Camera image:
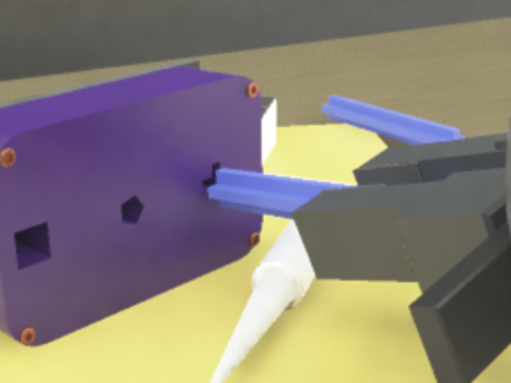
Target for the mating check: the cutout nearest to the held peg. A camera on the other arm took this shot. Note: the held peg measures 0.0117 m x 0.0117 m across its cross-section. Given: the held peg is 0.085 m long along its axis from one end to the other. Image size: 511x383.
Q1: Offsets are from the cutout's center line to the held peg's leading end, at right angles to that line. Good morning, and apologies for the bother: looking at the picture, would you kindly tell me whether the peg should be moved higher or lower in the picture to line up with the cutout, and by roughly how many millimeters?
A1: Higher, by 2 mm

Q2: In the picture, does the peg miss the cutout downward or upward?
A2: It misses downward in the picture.

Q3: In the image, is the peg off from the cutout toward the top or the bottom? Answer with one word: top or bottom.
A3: bottom

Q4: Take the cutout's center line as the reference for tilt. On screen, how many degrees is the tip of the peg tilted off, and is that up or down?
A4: 5°, down

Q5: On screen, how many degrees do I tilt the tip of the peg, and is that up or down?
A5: 5°, up

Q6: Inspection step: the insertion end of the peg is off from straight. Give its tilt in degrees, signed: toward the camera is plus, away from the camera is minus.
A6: -3°

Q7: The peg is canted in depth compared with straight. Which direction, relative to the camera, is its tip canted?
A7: Away from the camera

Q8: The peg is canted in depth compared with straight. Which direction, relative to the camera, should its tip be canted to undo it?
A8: Toward the camera

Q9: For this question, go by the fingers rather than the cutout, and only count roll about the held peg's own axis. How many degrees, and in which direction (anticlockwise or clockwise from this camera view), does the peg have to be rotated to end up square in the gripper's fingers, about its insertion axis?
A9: 9°, anticlockwise

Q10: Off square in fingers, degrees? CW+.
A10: +9°
